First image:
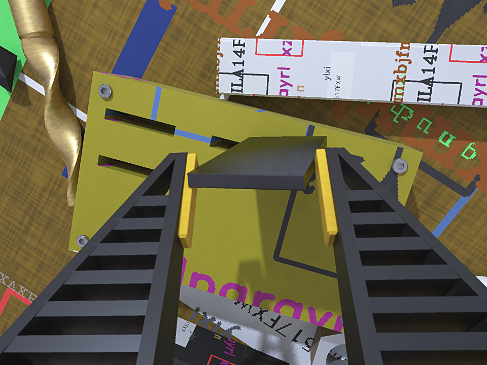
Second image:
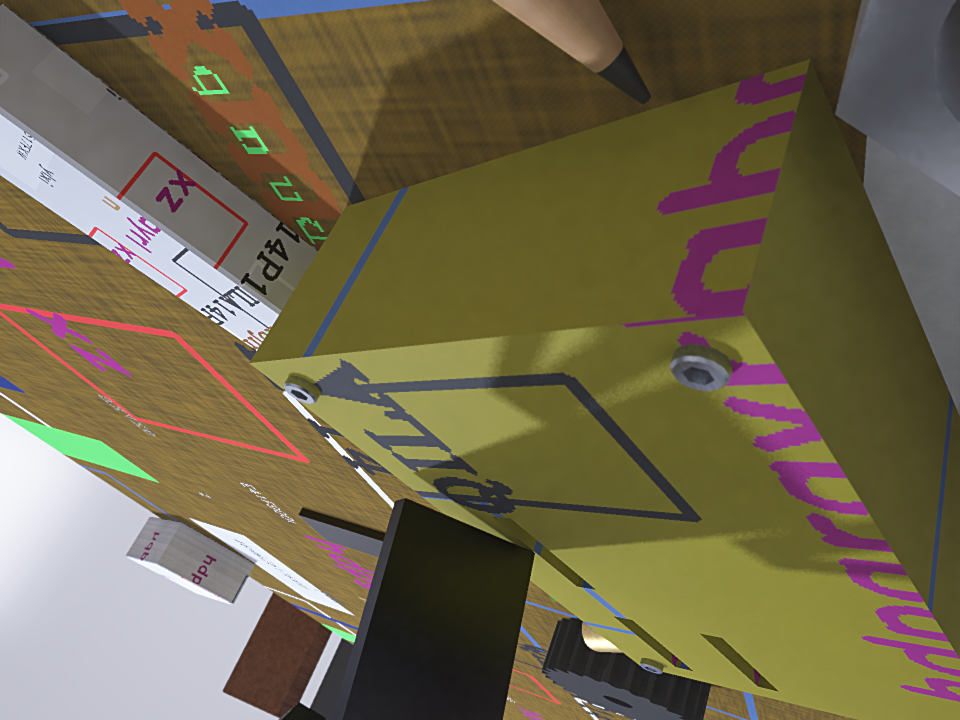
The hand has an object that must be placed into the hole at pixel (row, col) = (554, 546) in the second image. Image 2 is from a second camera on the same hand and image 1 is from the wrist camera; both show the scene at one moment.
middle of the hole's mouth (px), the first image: (247, 150)
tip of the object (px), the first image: (287, 141)
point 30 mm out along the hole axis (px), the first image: (229, 164)
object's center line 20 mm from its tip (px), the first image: (273, 153)
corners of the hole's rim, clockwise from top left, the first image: (211, 135), (286, 154), (283, 165), (209, 146)
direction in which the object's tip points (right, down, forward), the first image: [0.29, -0.26, 0.92]
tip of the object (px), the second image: (467, 526)
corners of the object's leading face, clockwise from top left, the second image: (395, 499), (405, 497), (535, 552), (523, 553)
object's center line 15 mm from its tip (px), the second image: (443, 628)
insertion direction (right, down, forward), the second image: [0.37, -0.81, 0.46]
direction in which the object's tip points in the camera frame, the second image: [0.22, -0.86, 0.46]
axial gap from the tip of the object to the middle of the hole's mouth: 1.8 mm
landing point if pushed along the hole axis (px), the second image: (472, 515)
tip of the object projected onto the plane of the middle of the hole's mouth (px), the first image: (287, 140)
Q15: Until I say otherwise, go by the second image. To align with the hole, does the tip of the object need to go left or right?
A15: right
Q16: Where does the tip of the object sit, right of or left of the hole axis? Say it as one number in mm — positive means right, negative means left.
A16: -12.7
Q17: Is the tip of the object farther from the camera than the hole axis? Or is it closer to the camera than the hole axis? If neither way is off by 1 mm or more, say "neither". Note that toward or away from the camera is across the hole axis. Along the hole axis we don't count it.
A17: closer
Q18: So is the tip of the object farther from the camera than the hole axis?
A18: no
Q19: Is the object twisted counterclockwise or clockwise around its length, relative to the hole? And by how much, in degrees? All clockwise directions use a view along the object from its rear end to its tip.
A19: 16° counterclockwise
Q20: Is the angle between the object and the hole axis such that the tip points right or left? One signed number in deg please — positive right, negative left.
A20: -9
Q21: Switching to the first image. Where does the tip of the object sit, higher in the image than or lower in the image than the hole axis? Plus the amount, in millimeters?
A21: 3.4 mm higher
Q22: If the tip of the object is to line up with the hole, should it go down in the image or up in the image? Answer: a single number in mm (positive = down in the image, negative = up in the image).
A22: 3.4
